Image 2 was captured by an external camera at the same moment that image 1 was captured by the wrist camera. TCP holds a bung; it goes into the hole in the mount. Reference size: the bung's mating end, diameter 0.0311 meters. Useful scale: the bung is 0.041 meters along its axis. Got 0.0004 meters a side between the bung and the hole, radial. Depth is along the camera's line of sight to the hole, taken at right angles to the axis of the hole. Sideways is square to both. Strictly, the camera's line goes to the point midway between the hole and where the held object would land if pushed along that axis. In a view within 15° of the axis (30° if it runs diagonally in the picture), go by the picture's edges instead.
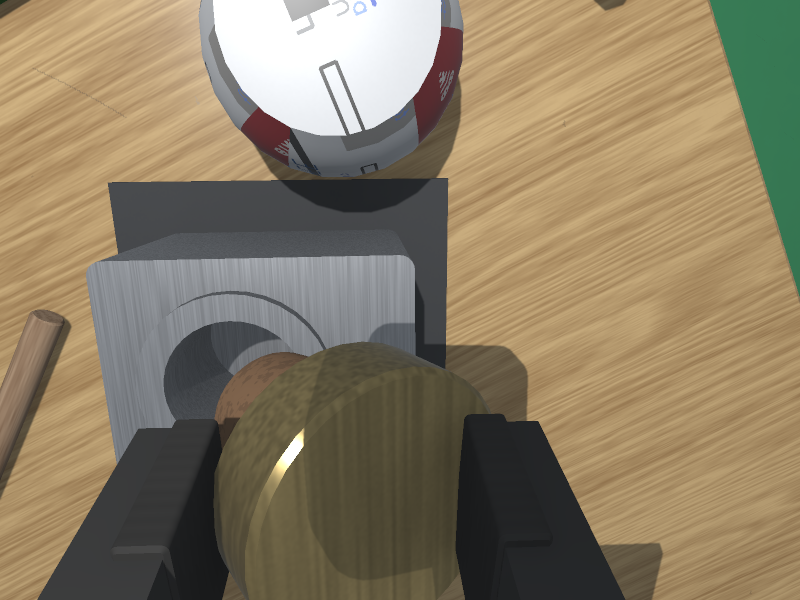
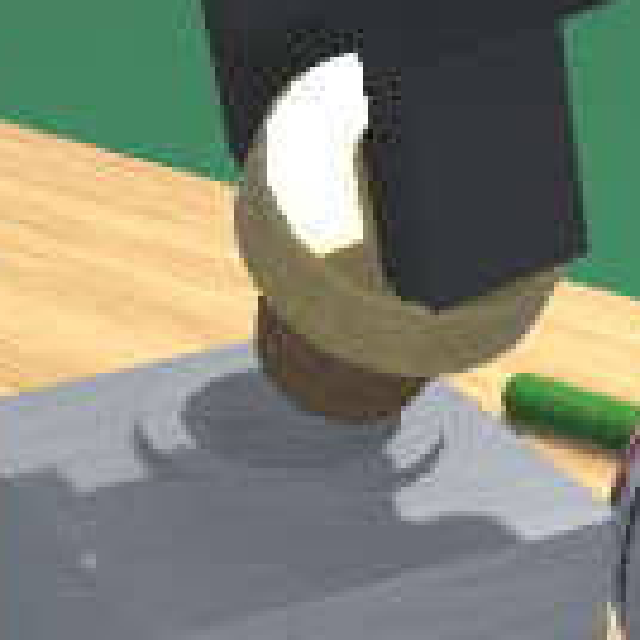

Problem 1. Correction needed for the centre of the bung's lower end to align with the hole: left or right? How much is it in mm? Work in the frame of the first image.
Left, 9.7 mm
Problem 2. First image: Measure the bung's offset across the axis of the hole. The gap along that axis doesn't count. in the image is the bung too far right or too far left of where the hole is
too far right
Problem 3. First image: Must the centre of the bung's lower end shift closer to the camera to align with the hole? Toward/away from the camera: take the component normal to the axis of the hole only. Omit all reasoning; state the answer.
No
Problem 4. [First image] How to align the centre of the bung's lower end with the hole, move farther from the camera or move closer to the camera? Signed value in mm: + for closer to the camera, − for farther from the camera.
-6.3
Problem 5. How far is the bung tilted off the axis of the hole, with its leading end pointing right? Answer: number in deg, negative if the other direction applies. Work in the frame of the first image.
-29
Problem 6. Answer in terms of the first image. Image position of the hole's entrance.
(235,388)
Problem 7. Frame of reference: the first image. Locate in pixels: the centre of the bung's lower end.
(276,411)
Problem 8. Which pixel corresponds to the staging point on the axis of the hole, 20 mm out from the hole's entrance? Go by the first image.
(212,429)
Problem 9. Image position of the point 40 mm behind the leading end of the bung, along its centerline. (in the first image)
(392,512)
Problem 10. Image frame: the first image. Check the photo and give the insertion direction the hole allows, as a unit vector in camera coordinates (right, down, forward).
[-0.06, -0.26, 0.96]
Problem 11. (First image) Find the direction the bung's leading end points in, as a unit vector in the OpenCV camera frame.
[-0.59, -0.22, 0.78]
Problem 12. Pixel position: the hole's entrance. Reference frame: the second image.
(291,415)
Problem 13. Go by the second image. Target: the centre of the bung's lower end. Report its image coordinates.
(339,348)
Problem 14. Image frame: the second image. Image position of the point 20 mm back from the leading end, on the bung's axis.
(378,267)
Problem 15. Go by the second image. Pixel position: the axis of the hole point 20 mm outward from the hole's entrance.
(292,291)
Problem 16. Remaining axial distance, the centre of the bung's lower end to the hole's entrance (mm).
15.6 mm
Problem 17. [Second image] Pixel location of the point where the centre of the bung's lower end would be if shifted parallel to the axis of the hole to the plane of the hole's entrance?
(338,447)
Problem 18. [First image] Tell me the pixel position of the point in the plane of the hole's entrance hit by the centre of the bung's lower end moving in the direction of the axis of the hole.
(286,381)
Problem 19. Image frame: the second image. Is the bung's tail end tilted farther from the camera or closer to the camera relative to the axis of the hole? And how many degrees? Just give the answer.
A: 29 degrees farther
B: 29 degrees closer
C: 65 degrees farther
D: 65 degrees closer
B
